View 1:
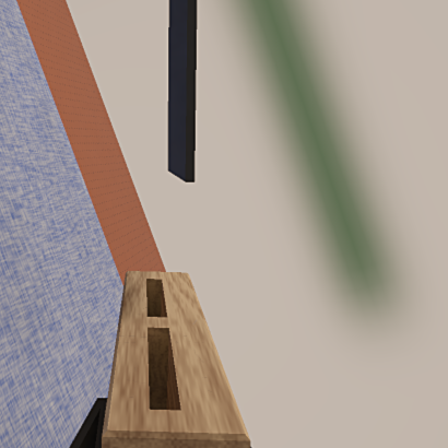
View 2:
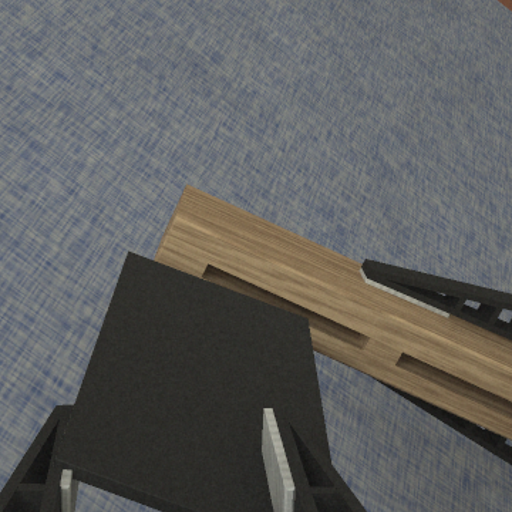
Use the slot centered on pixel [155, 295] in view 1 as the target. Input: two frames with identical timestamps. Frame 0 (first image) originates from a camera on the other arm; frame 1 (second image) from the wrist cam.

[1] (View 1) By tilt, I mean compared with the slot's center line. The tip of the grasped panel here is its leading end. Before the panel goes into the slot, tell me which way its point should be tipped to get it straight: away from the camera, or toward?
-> Toward
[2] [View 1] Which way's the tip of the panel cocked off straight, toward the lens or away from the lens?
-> Away
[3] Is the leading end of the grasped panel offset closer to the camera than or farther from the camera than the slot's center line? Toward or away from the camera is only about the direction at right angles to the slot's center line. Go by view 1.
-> Farther
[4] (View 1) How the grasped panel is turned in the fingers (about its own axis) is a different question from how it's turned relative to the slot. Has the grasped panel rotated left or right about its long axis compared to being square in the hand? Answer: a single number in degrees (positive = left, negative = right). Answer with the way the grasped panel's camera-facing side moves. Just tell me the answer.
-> 19.2
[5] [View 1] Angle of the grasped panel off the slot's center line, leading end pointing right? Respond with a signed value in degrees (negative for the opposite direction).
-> 1.3
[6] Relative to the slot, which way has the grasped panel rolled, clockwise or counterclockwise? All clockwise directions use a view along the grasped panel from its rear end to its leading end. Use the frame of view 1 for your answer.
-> Counterclockwise
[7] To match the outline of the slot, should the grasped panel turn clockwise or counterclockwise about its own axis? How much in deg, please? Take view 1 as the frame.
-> Clockwise, 3.4°
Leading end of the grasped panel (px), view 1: [179, 176]
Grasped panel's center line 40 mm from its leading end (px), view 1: [181, 27]
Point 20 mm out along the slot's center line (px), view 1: [157, 217]
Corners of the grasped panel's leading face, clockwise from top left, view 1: [167, 171], [175, 171], [194, 182], [185, 182]
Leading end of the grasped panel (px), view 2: [216, 288]
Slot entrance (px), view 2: [285, 307]
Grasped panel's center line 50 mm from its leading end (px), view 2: [210, 376]
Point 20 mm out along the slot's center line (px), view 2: [287, 333]
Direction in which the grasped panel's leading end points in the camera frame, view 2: [0.08, -0.29, 0.96]
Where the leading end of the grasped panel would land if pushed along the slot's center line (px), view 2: [221, 254]
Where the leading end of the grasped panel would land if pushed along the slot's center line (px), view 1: [176, 280]
